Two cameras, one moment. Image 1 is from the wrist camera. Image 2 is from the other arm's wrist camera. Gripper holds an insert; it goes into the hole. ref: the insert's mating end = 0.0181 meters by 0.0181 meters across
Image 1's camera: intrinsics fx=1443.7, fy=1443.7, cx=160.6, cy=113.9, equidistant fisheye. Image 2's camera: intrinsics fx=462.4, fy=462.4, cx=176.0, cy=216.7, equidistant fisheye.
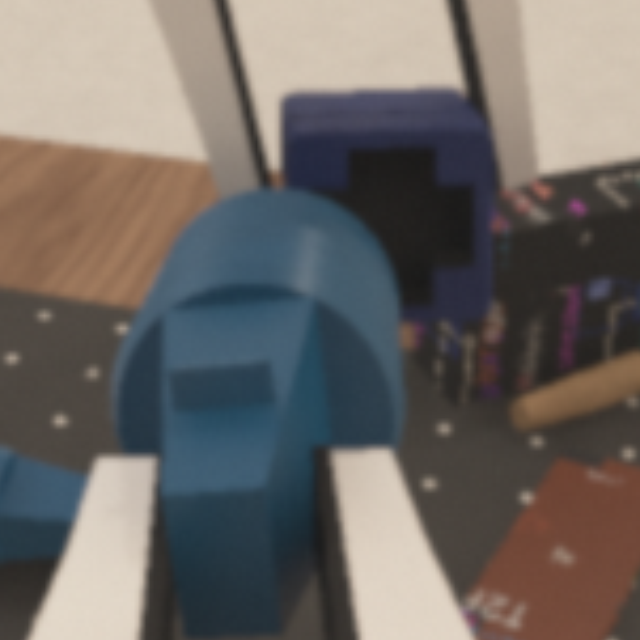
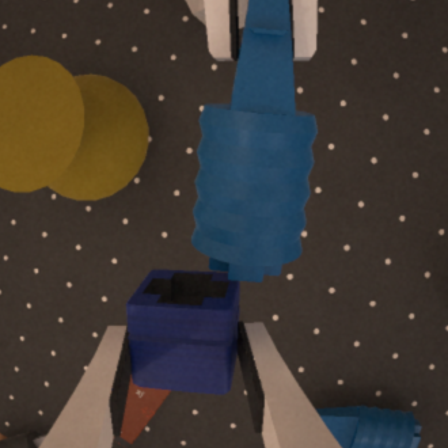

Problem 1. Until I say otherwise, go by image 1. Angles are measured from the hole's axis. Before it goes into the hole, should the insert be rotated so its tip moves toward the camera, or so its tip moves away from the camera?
It should be rotated so its tip moves toward the camera.
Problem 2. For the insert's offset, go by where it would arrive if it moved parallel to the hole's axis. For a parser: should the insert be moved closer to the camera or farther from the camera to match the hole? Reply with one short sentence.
It should be moved closer to the camera.
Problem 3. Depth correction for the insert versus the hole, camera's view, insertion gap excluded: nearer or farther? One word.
nearer
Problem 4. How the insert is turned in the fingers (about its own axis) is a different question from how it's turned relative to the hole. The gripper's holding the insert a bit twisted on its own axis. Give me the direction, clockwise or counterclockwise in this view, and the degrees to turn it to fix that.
Clockwise, 5°
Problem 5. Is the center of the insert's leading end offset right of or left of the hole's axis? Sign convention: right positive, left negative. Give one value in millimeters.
-14.9
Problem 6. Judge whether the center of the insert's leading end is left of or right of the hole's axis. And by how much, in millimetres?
14.9 mm left
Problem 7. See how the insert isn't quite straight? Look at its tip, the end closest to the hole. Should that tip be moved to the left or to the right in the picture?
Left
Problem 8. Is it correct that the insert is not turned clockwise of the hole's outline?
Yes
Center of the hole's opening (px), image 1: (391, 229)
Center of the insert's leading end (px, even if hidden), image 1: (279, 294)
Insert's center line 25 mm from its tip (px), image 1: (265, 365)
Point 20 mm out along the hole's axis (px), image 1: (412, 284)
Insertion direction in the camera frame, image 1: [0.04, -0.22, 0.97]
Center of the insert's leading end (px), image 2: (244, 266)
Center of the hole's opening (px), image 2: (186, 287)
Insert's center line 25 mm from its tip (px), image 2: (254, 171)
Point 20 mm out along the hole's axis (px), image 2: (184, 209)
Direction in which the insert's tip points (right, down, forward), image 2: [-0.05, 0.95, 0.31]
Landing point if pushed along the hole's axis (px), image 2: (243, 280)
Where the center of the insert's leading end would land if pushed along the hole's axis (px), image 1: (278, 284)
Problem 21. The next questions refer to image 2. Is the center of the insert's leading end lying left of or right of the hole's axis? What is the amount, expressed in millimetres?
14.6 mm right
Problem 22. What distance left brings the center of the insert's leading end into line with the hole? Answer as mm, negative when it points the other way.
+14.6
